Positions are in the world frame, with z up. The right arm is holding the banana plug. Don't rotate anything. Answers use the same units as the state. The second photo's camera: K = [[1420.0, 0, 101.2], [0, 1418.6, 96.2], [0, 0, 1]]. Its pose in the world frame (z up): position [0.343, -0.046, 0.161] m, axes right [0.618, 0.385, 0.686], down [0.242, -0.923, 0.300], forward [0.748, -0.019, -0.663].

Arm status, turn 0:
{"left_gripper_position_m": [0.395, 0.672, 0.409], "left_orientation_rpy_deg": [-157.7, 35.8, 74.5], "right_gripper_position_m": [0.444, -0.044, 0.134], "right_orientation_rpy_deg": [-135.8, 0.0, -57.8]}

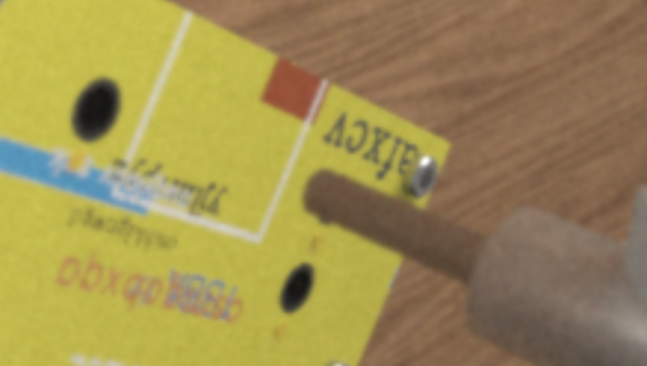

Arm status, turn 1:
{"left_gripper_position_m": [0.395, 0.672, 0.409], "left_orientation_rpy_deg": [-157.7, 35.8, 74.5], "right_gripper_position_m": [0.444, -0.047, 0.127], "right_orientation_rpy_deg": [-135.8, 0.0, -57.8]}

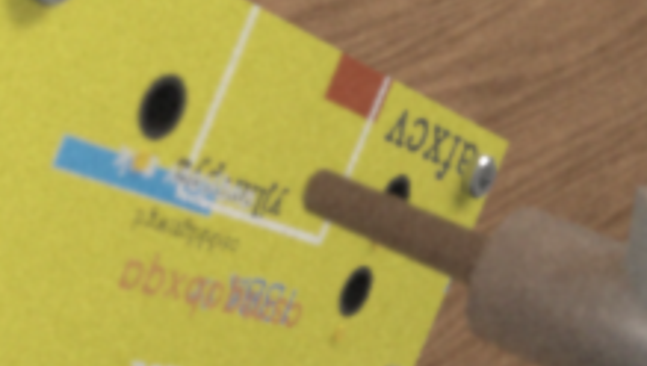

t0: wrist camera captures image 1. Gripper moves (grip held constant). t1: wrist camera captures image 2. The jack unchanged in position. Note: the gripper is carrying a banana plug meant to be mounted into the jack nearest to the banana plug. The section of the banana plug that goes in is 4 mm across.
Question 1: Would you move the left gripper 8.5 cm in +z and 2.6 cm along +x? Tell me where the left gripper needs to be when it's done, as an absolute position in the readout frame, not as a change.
[0.421, 0.672, 0.494]
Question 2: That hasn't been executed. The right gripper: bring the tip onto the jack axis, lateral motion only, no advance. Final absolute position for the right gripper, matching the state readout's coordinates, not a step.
[0.446, -0.046, 0.127]
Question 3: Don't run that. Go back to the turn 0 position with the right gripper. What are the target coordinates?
[0.444, -0.044, 0.134]
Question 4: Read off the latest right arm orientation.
[-135.8, 0.0, -57.8]
